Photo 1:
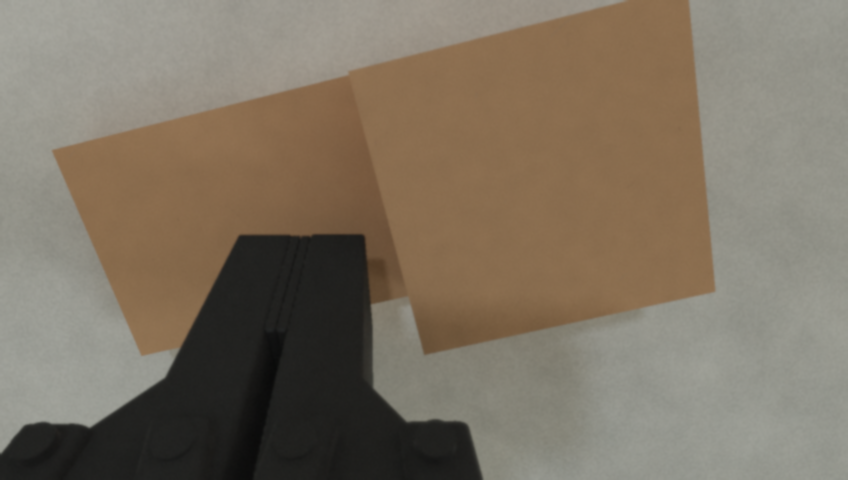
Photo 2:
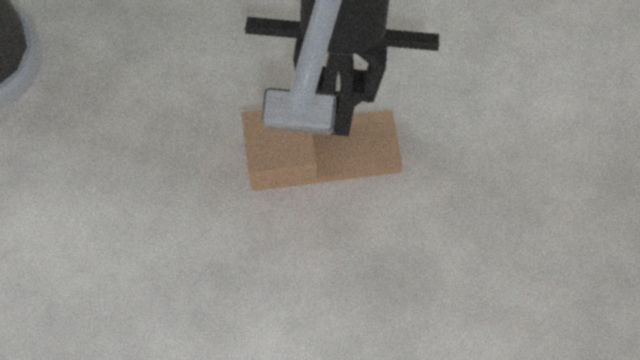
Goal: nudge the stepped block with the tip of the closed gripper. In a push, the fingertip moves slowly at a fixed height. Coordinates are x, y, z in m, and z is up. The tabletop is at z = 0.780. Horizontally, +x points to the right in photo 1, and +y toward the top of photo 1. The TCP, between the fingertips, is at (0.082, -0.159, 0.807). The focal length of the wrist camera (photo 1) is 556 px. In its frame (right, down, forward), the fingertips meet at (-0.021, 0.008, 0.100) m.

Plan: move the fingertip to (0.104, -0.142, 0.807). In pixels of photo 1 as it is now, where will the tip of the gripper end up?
(434, 195)

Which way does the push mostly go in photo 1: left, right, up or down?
right

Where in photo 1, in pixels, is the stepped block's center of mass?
(434, 182)

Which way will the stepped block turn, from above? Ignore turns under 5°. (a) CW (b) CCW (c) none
c
